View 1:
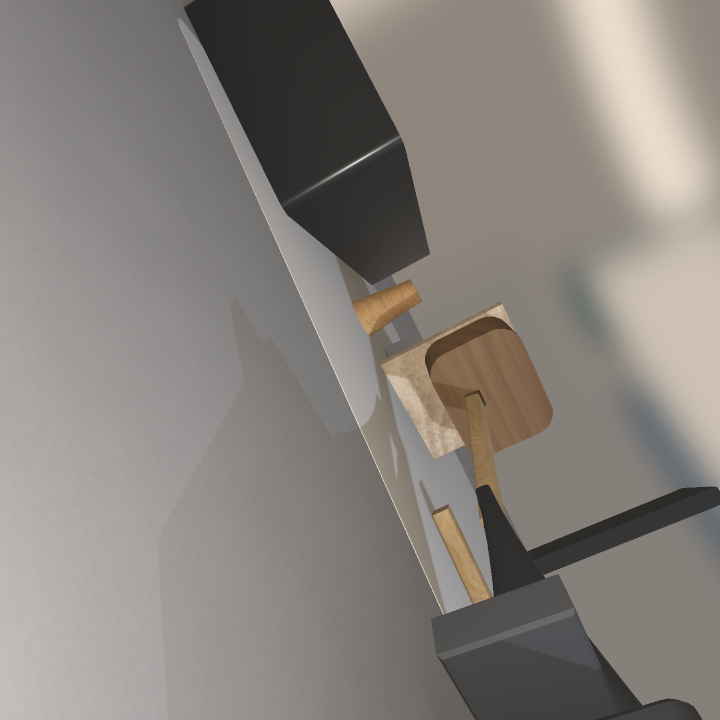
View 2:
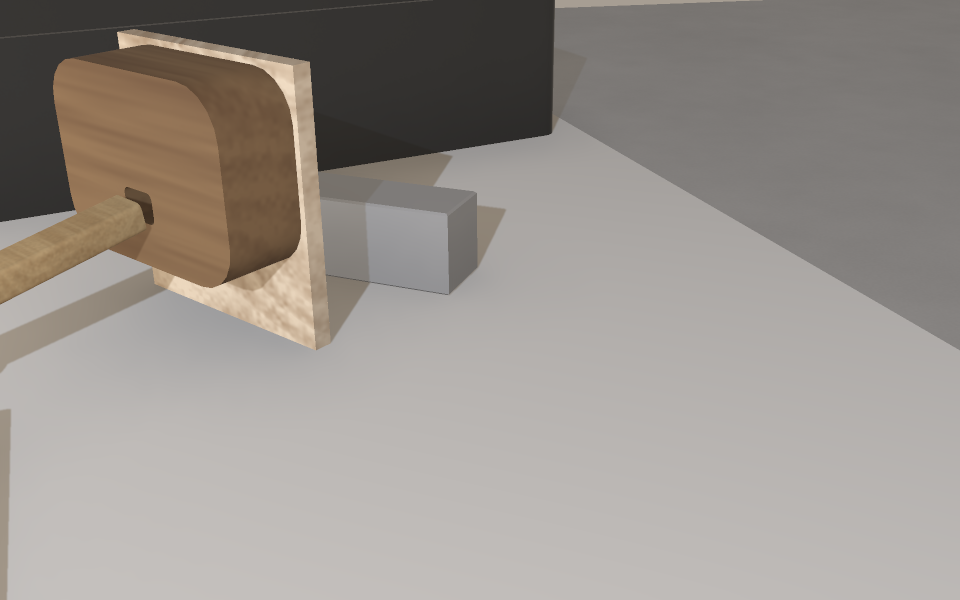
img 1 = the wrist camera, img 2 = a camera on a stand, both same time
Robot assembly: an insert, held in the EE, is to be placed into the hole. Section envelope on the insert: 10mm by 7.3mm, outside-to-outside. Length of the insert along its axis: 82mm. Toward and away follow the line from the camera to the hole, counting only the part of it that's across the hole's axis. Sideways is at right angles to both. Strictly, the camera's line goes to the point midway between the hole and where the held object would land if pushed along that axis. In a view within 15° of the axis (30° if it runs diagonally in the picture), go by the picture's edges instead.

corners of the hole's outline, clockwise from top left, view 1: (463, 395), (478, 388), (487, 405), (472, 412)
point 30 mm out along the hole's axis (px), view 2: (18, 243)
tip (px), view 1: (474, 403)
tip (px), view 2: (130, 212)
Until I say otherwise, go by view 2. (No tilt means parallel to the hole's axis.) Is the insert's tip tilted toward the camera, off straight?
Yes.
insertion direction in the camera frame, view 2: [0.62, -0.33, 0.71]
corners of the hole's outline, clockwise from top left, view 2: (123, 185), (150, 194), (155, 226), (128, 216)
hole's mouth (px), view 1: (475, 400)
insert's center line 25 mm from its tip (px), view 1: (479, 432)
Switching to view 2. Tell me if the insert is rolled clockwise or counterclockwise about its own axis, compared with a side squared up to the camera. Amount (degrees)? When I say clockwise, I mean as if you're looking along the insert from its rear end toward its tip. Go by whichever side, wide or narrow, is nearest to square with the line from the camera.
29° clockwise
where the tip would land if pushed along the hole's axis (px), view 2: (139, 209)
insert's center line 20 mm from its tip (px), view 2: (55, 249)
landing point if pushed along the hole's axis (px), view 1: (473, 401)
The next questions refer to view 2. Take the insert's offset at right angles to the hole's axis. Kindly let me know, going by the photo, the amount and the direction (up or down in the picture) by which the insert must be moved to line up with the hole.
Up, 0.9 mm
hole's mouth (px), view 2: (139, 205)
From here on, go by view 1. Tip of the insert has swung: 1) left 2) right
2
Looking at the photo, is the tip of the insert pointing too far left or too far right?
It's pointing too far right.
